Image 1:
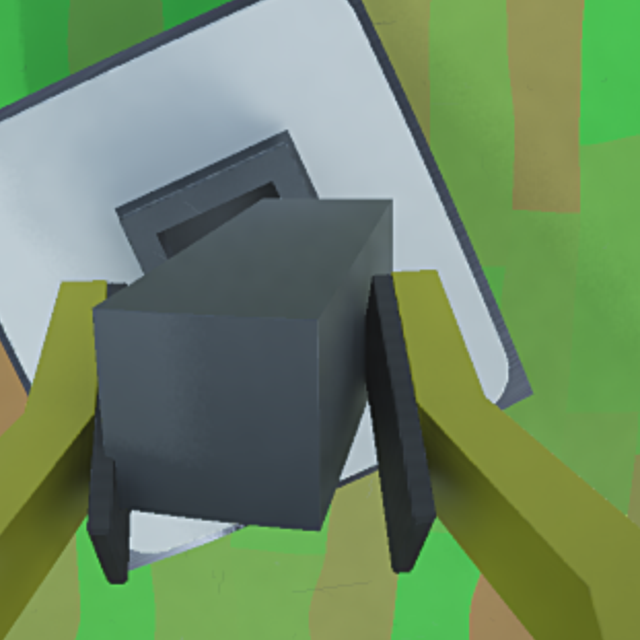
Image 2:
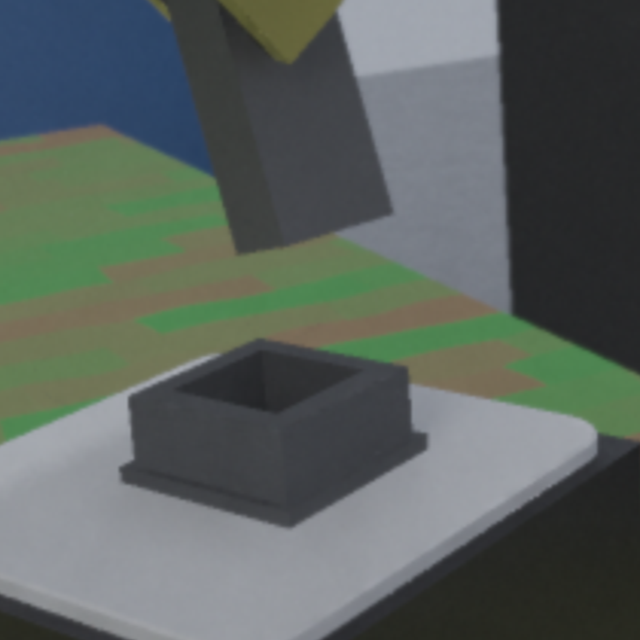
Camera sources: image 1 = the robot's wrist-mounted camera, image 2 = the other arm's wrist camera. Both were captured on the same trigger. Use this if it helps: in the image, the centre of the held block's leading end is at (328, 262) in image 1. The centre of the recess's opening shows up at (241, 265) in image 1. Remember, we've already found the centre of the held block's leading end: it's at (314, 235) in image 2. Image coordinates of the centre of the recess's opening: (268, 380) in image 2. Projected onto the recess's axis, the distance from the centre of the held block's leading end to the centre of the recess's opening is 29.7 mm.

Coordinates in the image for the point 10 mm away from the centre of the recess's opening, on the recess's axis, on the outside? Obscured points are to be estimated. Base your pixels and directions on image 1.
(241, 273)
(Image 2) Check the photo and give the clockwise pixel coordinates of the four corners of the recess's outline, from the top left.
(171, 390), (261, 349), (365, 370), (276, 413)
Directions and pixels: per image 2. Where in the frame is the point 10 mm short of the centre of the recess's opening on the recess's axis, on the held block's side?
(264, 328)
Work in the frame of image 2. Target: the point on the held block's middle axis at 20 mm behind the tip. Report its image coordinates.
(283, 124)
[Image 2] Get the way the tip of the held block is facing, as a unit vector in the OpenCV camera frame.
[0.27, 0.96, 0.01]
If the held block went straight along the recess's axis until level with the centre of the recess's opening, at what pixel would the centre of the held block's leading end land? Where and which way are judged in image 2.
(326, 395)
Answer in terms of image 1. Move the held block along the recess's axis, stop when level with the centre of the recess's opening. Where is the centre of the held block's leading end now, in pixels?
(312, 241)
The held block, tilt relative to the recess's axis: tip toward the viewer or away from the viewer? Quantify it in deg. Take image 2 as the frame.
toward, 13°
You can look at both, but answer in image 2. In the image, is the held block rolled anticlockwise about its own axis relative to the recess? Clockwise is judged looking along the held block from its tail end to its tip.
no
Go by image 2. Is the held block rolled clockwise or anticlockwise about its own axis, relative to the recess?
clockwise
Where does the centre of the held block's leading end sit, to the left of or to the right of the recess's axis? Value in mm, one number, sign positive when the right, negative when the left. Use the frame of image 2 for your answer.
10.2
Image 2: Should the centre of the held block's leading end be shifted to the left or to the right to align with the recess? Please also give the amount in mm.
left, 10.2 mm
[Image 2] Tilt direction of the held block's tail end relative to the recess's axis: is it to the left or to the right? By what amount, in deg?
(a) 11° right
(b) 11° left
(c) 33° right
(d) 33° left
b
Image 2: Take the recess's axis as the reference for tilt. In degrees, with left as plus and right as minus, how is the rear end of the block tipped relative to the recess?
+11°
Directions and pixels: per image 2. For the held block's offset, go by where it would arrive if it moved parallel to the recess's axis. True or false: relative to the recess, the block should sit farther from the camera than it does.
True
